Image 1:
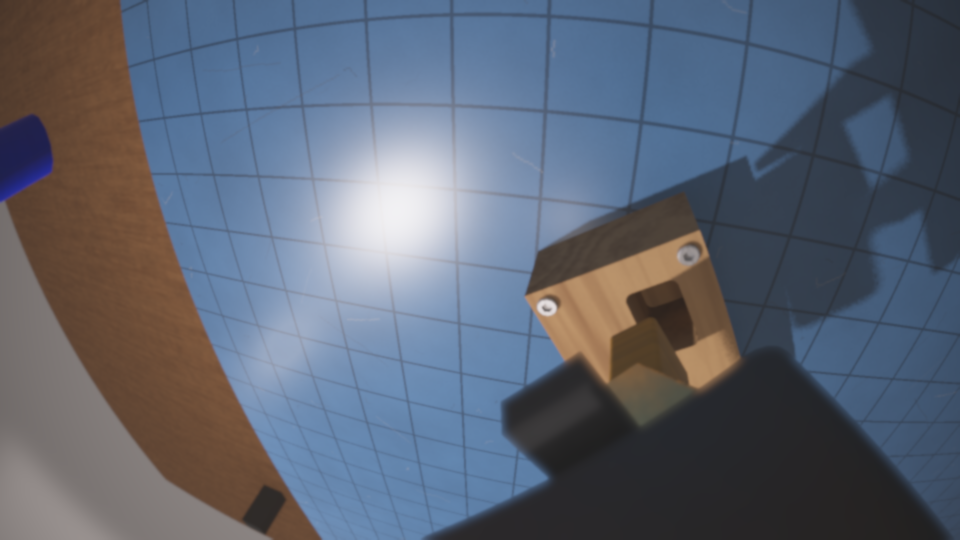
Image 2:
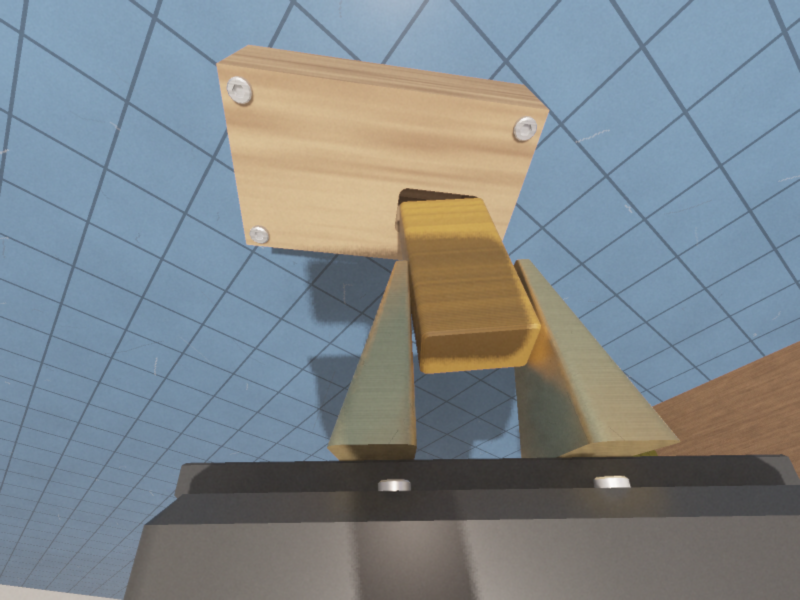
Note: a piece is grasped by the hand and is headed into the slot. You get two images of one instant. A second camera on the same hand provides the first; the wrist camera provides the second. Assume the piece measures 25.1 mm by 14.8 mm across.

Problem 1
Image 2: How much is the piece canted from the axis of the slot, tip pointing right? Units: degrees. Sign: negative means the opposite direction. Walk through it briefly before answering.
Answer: Tip at (440, 220)
50 mm back along its center line: (478, 350)
If it were straight, that would be at (460, 341)
The difference has a component of 16.9 px right
At about 4.76 px/mm, that's 16.9 / 4.76 = 3.6 mm
Its back end leans asin(3.6 / 50) = 4° that way, so its tip points left
Final answer: -4
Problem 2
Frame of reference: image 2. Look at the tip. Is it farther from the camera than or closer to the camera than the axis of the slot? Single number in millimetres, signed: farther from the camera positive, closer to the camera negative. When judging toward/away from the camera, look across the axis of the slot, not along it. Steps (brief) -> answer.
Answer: Image 2: tip at (440, 220), slot at (436, 215)
Image 1: tip at (650, 356), slot at (663, 321)
Let g be the gap along the axis, d the offset away from image 2's camera, and s the offset to the right in image 2
s ≈ 0.9 mm
In image 2 it looks 1.6 mm out along the axis: 0.5 g + 0.87 d - 0.01 s = 1.6
In image 1 it looks 9.8 mm out along the axis: 0.62 g - 0.42 d - 0.67 s = 9.8
Solving: g = 13.0 mm, d = -5.6 mm
Final answer: -5.6
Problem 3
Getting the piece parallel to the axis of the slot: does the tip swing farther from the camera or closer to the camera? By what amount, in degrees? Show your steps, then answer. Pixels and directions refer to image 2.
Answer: If it were straight, the piece would be seen about 31° from end-on
It's seen about 35° from end-on
Its back end leans 35 - 31 = 4° farther from the camera, so its tip points closer to the camera
Final answer: Farther, 4°
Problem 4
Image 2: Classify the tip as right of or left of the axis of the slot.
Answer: Right
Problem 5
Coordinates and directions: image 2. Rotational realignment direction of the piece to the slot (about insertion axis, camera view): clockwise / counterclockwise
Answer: clockwise
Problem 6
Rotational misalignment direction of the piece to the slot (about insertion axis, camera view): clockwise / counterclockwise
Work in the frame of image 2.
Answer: counterclockwise
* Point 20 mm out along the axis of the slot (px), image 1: (668, 364)
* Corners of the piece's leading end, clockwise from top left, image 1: (611, 337), (652, 316), (686, 374), (647, 391)
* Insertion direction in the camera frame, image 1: [0.25, -0.52, 0.82]
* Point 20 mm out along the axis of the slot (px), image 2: (441, 248)
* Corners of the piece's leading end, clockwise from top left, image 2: (401, 202), (481, 198), (475, 235), (401, 239)
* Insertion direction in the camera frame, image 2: [-0.01, -0.67, 0.75]
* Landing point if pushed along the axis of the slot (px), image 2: (436, 200)
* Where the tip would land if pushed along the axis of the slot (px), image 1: (648, 328)
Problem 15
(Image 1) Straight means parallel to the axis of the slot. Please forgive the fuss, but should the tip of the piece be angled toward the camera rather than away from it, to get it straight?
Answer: Yes
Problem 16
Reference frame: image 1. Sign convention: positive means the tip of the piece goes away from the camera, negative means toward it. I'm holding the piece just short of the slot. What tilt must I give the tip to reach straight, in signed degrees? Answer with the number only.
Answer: -6
